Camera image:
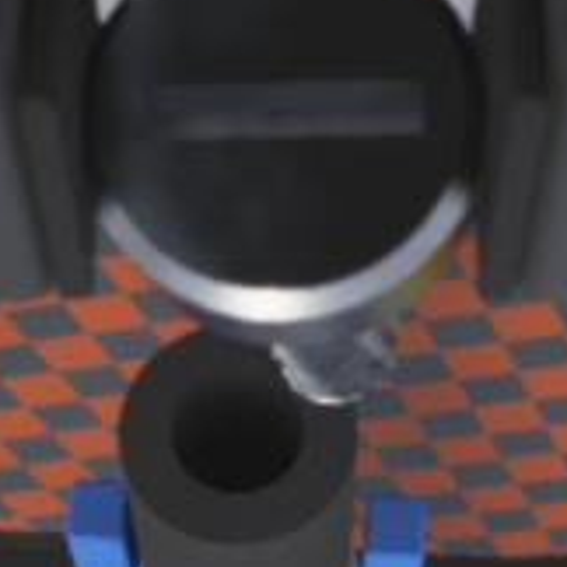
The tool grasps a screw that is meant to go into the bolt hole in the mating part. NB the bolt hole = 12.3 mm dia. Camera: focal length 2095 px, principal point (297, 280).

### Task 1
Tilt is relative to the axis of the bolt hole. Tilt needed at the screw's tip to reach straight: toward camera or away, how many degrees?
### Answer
Toward, 14.7°
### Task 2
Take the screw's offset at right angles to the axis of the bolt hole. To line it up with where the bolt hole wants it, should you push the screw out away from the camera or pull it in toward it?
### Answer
Pull in
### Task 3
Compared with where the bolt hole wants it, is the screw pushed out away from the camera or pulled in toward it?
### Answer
Pushed out
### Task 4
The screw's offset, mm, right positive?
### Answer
9 mm
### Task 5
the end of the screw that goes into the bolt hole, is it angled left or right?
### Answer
right
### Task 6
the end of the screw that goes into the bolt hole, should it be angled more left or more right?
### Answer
left
